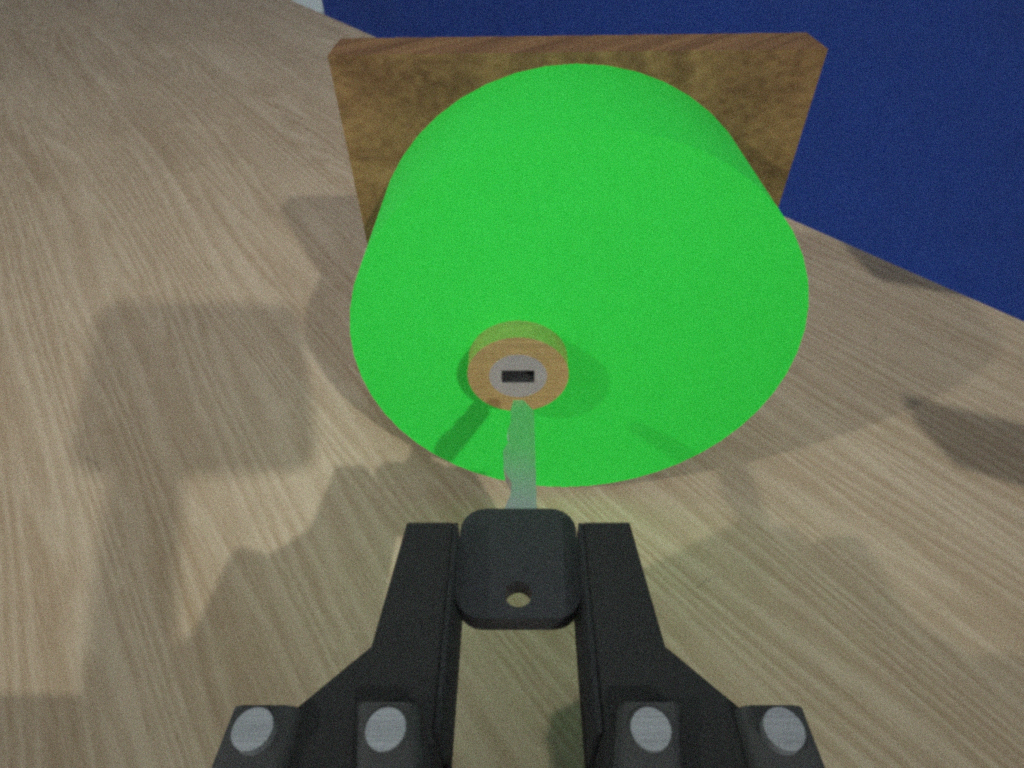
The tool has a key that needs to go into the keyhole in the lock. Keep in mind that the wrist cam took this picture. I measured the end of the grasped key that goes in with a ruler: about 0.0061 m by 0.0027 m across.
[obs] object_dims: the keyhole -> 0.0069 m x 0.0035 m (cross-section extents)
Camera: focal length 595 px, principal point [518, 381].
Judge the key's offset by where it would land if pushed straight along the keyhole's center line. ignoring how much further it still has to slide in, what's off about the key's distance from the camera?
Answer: it's too close

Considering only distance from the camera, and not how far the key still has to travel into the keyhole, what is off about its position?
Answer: It is too close to the camera
